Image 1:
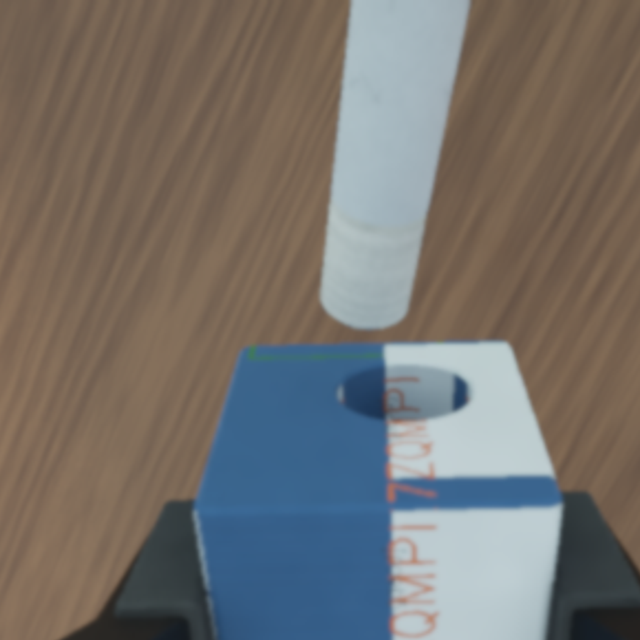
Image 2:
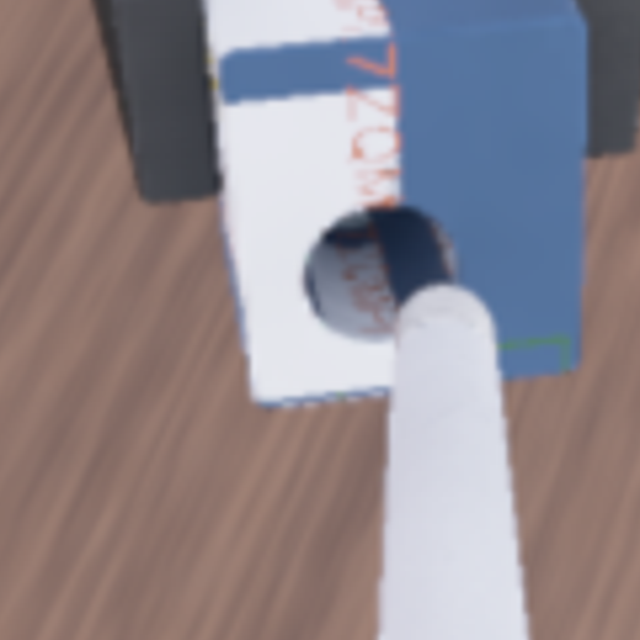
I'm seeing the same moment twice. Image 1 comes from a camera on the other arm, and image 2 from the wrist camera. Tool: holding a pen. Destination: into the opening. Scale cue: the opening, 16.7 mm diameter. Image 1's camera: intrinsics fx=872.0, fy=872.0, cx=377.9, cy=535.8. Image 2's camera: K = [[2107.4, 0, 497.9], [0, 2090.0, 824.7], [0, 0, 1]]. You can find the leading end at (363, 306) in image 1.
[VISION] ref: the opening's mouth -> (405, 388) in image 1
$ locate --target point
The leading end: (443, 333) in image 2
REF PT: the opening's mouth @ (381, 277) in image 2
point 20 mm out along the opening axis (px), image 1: (405, 222)
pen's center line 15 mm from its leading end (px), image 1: (381, 190)
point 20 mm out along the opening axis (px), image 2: (412, 379)
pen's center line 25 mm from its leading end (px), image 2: (445, 403)
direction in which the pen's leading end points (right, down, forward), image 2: [-0.03, -0.47, 0.88]
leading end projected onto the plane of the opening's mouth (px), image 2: (427, 283)
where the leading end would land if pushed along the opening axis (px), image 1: (365, 384)

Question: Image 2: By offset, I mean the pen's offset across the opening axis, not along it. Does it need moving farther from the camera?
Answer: No.

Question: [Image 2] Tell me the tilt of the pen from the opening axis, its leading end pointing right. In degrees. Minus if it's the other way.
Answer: 5

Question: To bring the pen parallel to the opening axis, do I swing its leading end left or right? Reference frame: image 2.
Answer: left

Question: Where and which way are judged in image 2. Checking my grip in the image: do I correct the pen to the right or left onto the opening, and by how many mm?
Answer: Left, 4.5 mm

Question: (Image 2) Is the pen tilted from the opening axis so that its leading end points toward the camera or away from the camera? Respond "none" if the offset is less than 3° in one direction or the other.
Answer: away

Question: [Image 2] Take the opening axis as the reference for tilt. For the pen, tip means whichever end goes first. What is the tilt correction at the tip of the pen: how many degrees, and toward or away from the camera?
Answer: 19° toward the camera
